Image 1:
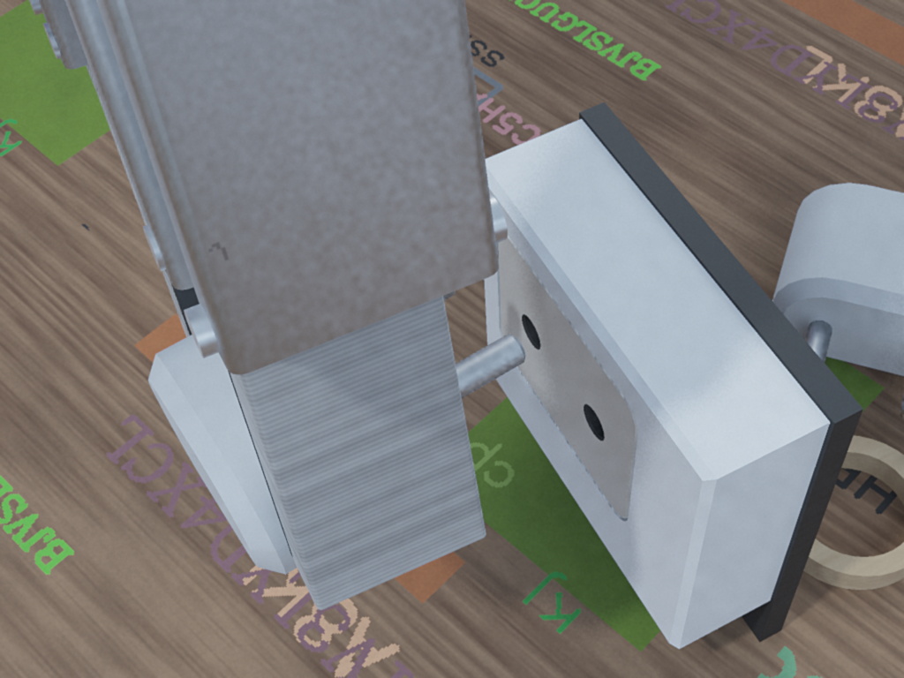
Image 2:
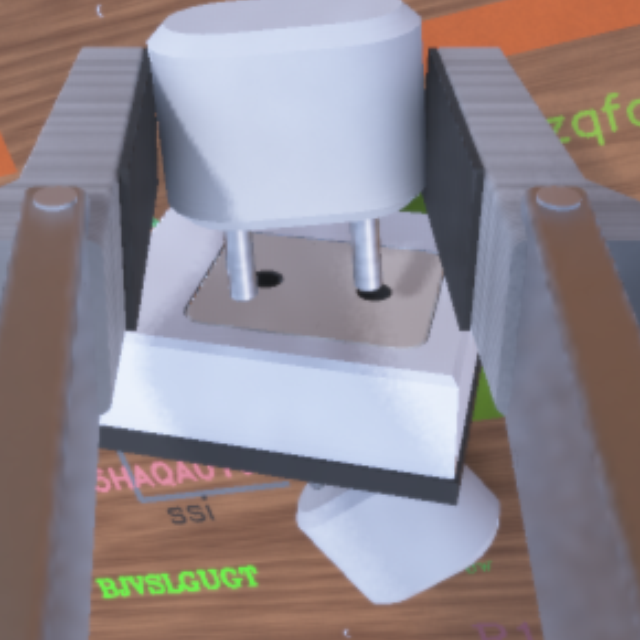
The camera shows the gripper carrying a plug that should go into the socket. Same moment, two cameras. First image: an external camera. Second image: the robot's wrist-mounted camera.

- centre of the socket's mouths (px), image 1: (561, 376)
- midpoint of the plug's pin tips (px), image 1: (482, 312)
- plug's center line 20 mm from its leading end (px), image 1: (358, 382)
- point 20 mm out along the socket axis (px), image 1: (445, 430)
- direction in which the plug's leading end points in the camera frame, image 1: [0.84, -0.48, 0.24]
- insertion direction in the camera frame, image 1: [0.89, -0.40, 0.23]
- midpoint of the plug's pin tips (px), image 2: (306, 291)
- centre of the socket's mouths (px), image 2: (319, 285)
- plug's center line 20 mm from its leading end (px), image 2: (295, 169)
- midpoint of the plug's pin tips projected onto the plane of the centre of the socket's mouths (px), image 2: (306, 354)
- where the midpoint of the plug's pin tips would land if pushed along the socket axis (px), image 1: (554, 279)

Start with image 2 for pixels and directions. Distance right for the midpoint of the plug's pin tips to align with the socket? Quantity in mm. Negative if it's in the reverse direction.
2

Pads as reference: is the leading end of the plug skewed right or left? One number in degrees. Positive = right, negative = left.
5.4

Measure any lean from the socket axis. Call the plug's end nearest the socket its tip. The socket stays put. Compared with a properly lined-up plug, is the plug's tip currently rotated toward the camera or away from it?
The tip is rotated 3.2° toward the camera.

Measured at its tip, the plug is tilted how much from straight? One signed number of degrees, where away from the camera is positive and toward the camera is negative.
-3.2°

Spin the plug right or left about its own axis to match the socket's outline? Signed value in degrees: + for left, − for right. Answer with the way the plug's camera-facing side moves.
15.6

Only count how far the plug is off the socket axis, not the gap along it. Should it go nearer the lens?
No

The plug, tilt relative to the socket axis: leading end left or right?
right
